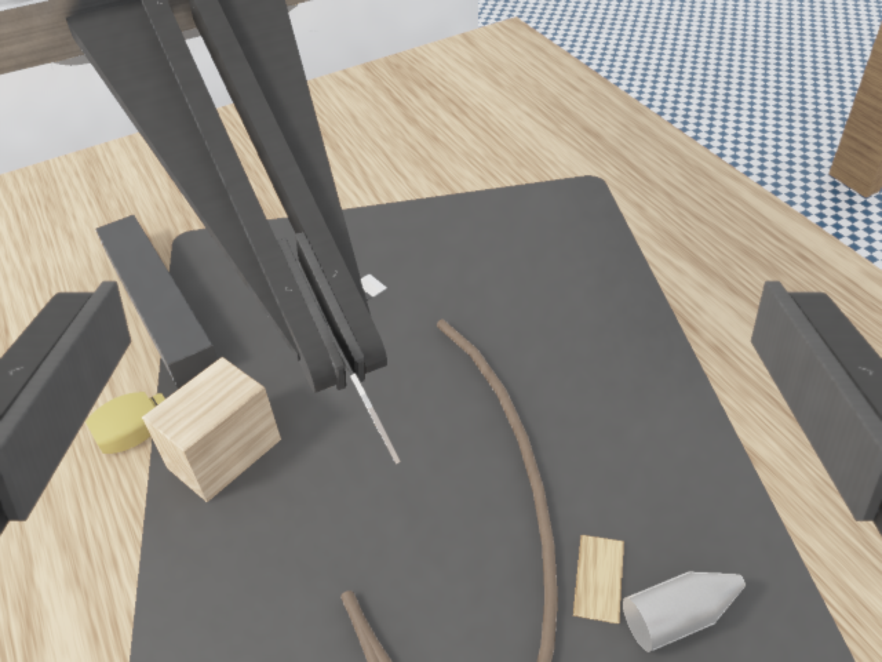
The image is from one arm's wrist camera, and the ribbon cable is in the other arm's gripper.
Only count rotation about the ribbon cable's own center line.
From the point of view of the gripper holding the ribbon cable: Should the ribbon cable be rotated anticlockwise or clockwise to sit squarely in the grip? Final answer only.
Anticlockwise
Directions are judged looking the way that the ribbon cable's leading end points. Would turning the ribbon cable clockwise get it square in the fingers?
No
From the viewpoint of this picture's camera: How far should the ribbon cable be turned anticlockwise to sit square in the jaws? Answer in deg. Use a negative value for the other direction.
-11
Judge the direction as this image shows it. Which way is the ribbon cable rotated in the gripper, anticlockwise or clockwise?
Anticlockwise
